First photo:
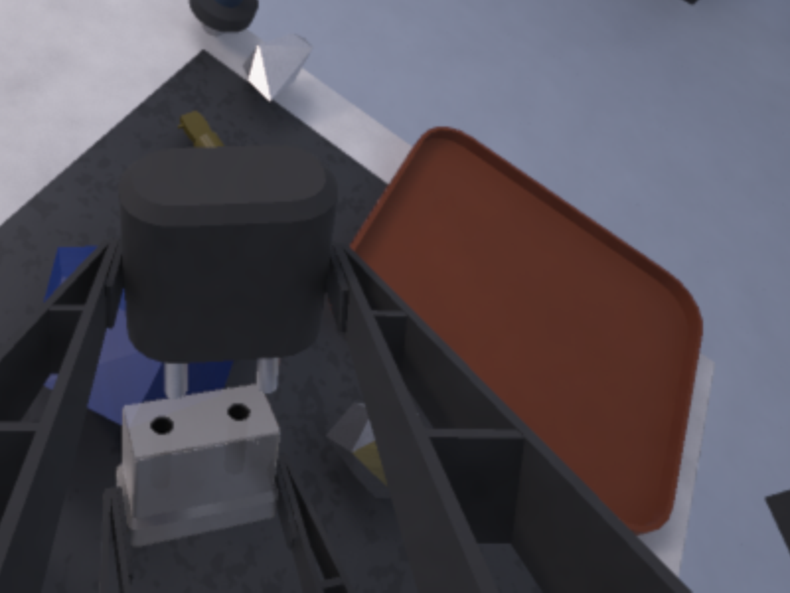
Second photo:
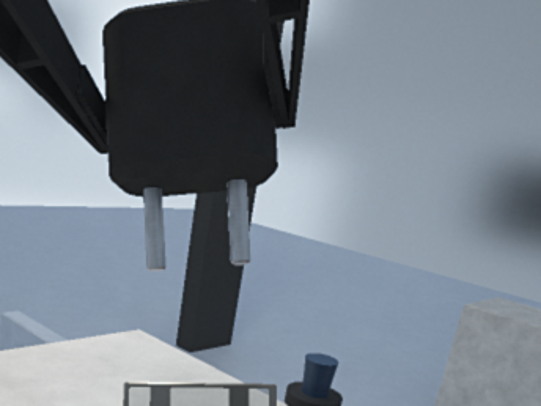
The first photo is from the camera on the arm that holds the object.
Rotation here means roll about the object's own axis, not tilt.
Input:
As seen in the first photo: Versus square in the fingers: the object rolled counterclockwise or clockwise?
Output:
Counterclockwise

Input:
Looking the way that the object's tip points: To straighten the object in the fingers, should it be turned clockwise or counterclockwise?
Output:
Clockwise

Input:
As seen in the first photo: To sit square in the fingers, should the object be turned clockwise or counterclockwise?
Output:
Clockwise
